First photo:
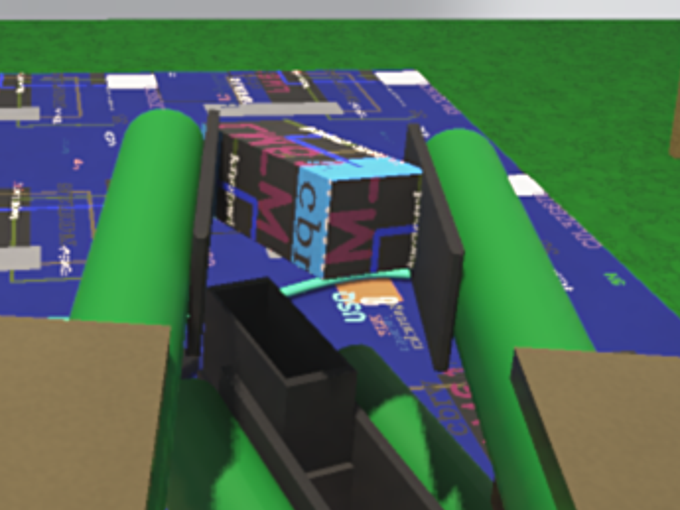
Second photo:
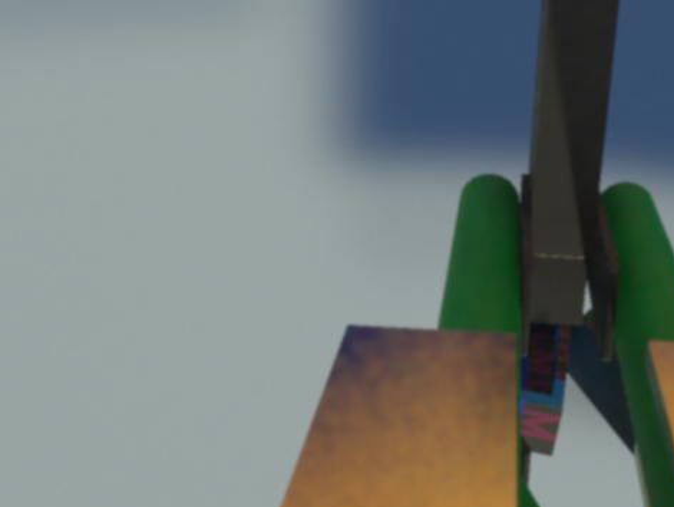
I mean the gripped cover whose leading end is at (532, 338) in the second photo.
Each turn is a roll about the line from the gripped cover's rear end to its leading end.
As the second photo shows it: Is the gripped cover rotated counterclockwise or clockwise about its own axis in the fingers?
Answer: Clockwise

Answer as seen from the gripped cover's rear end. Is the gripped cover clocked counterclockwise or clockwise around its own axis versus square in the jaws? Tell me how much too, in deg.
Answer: Counterclockwise, 31°

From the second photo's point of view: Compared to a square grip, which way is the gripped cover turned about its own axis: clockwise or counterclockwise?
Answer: Clockwise

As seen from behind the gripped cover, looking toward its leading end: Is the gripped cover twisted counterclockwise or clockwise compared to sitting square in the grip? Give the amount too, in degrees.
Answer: Counterclockwise, 31°
